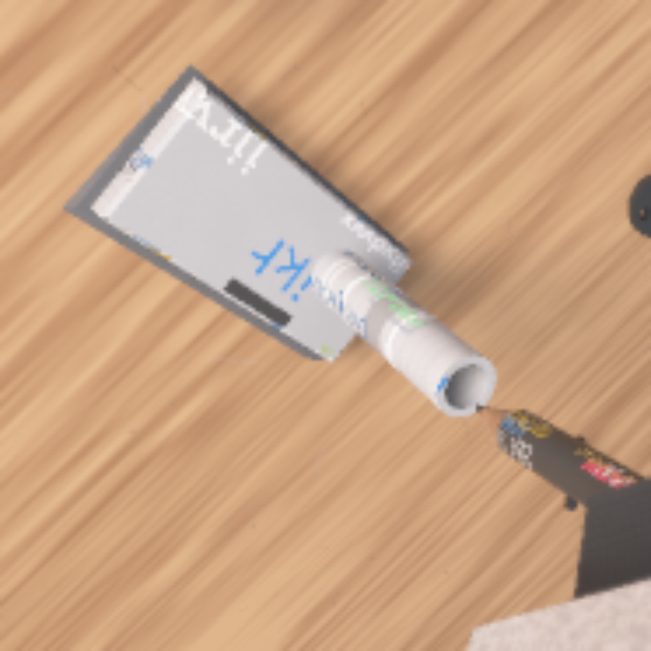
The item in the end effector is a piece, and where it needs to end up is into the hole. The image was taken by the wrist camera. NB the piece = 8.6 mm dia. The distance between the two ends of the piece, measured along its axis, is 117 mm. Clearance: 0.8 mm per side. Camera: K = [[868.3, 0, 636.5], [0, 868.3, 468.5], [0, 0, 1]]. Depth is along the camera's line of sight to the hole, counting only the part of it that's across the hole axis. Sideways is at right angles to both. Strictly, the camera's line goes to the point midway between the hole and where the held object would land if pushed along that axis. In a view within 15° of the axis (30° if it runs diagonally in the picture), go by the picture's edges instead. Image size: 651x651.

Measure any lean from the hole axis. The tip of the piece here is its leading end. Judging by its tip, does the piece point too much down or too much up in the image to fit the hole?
down

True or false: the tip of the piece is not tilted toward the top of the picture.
True

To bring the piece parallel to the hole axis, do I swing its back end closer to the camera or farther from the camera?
Farther

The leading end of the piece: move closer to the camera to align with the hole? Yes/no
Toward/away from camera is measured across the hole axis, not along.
No

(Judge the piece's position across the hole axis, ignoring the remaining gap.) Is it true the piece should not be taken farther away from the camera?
No

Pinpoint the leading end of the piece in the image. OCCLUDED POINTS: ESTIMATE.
(477, 407)

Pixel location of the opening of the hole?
(467, 387)

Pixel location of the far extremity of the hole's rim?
(480, 399)

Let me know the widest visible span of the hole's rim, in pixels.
50

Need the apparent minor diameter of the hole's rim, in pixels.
37

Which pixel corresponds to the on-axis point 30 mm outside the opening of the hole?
(551, 459)

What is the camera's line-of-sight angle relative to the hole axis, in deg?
42

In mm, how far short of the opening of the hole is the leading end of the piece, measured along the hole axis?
11 mm

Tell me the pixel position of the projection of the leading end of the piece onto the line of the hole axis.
(495, 411)

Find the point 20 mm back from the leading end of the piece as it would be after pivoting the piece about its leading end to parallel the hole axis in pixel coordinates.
(535, 458)

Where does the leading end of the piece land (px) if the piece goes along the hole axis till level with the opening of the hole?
(448, 382)

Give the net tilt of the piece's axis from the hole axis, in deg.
16
